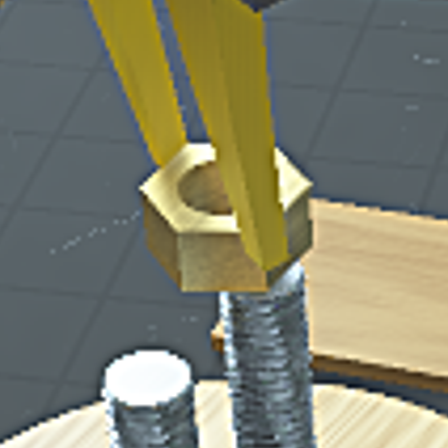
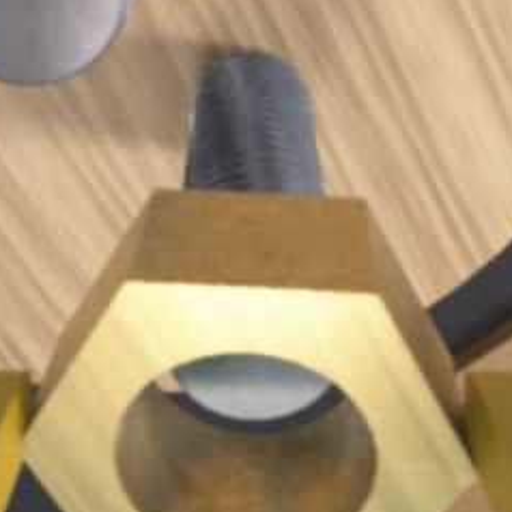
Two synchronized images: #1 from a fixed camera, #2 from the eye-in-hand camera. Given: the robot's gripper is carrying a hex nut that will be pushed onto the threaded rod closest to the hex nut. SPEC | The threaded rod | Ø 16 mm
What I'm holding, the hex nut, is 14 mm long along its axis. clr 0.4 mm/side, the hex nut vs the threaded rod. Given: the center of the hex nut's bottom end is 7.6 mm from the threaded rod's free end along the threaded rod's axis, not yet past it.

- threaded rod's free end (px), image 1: (261, 271)
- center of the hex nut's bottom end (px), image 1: (230, 247)
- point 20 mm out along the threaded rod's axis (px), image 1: (254, 178)
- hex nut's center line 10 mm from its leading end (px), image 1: (226, 202)
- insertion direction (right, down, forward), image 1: [0.05, 0.81, 0.58]
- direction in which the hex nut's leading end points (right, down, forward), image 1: [0.05, 0.78, 0.62]
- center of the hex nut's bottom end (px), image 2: (253, 344)
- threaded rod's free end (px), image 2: (254, 350)
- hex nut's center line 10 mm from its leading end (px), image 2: (247, 427)
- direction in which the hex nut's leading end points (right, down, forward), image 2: [0.06, -0.43, 0.90]
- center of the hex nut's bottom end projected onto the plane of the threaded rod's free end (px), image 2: (253, 291)
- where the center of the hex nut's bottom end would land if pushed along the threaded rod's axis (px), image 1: (233, 282)

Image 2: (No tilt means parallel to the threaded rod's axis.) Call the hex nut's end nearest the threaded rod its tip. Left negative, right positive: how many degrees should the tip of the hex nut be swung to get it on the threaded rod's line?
-3°

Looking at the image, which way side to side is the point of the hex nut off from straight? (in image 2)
Right

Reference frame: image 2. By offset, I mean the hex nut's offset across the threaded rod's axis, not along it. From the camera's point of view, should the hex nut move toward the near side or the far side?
Toward the far side.

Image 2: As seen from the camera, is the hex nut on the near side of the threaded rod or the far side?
near
